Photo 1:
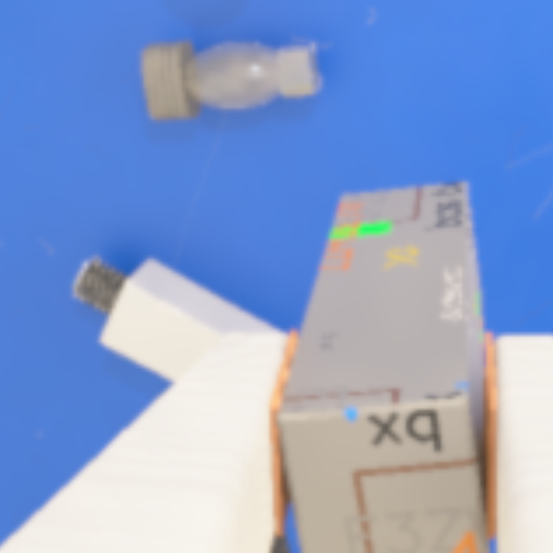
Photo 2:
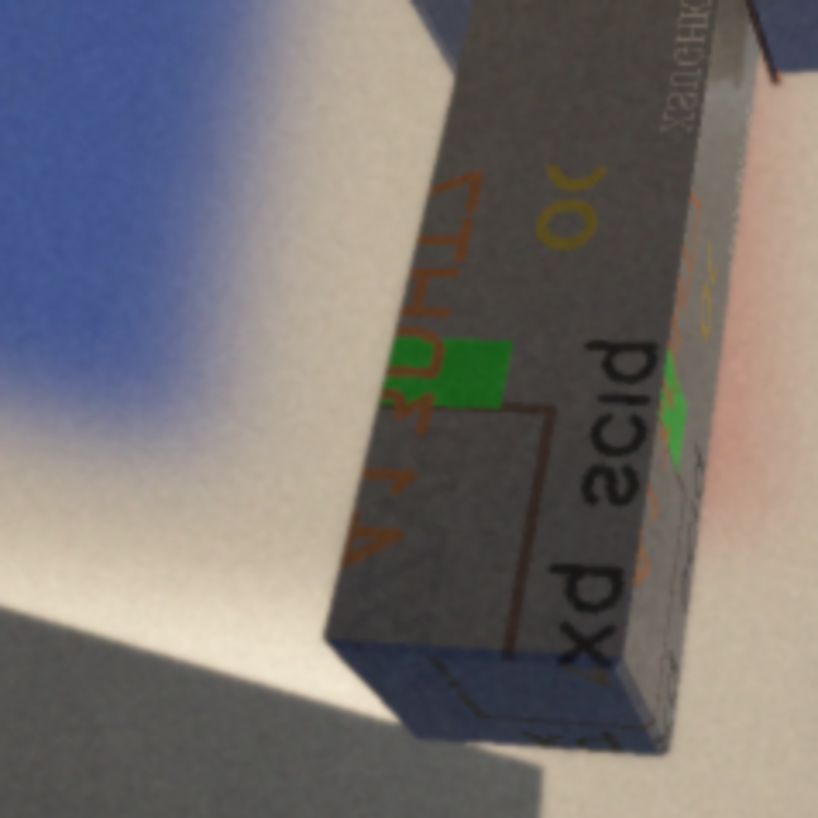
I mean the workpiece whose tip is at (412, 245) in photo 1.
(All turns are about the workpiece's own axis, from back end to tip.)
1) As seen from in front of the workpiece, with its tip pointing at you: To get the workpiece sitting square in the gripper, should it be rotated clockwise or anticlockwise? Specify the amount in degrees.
7.2° anticlockwise
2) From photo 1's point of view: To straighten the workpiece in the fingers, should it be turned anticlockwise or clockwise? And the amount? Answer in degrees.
7.2° clockwise
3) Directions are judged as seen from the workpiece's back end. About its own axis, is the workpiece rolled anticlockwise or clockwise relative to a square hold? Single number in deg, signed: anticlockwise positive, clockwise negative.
7.2
